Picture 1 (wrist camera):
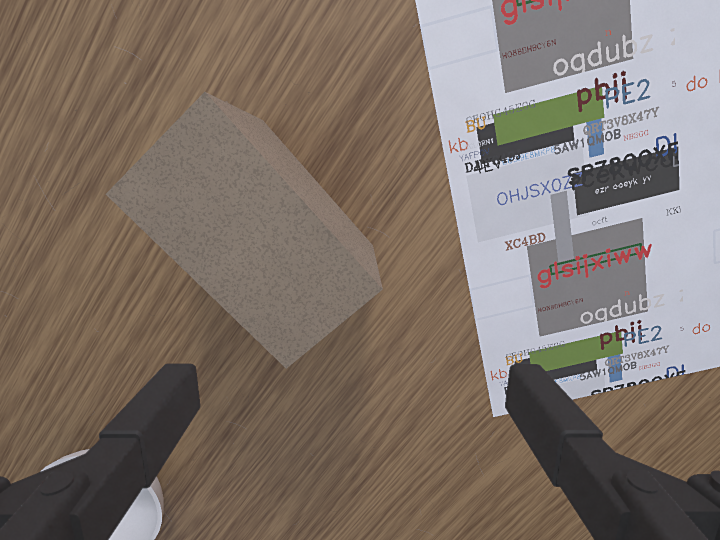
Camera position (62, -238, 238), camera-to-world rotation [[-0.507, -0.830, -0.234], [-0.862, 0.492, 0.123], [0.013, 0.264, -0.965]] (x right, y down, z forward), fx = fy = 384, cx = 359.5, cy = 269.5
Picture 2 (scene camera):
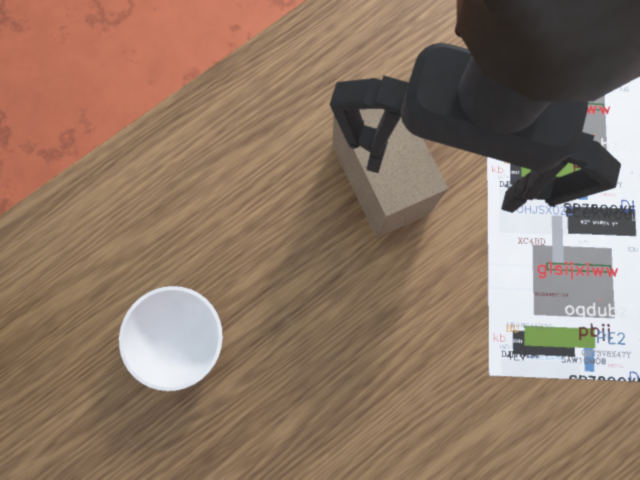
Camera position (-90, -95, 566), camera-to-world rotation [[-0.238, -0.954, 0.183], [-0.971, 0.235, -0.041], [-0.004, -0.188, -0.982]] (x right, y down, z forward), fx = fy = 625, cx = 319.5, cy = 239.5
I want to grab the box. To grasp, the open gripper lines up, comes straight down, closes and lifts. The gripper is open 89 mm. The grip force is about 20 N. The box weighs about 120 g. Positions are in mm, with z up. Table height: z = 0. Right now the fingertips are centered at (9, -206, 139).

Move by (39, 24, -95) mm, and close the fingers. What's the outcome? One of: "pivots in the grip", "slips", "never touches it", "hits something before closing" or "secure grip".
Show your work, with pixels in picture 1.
Open fingertips: (186, 245) and (361, 246)
Their height above the table: 44 mm
Way in: a finger hits the box at (365, 285).
Answer: hits something before closing

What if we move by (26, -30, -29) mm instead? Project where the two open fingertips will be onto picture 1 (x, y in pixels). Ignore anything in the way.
(259, 236) and (522, 238)

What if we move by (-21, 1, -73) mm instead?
(283, 335) and (466, 336)

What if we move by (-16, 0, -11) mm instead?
(241, 405) and (514, 405)

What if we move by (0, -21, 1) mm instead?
(258, 354) and (575, 354)
